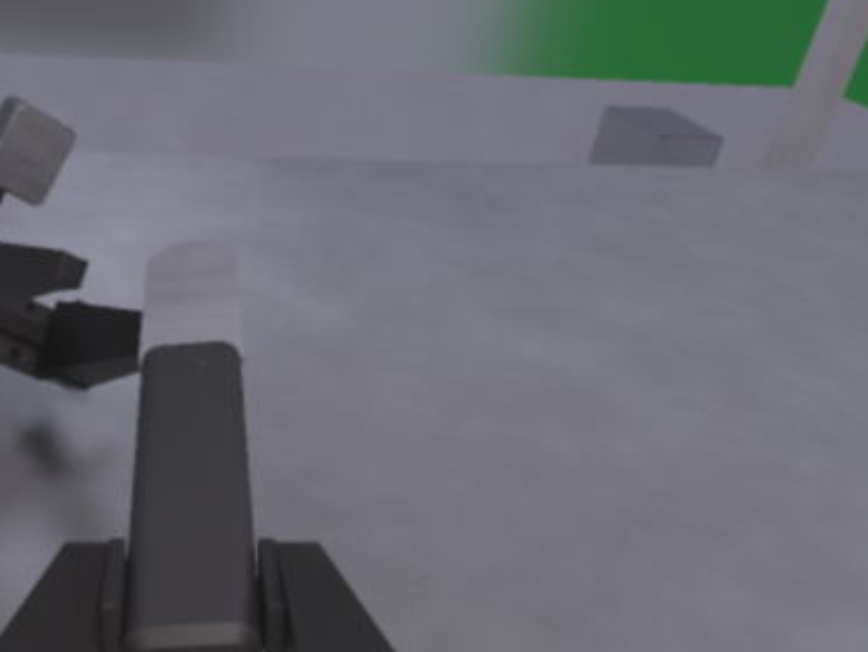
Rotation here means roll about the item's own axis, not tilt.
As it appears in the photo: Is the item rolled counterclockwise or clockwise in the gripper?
counterclockwise
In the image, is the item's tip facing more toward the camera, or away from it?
away
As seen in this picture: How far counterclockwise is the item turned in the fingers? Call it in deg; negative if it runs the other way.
5
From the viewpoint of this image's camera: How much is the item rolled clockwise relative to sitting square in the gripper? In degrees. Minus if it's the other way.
-5
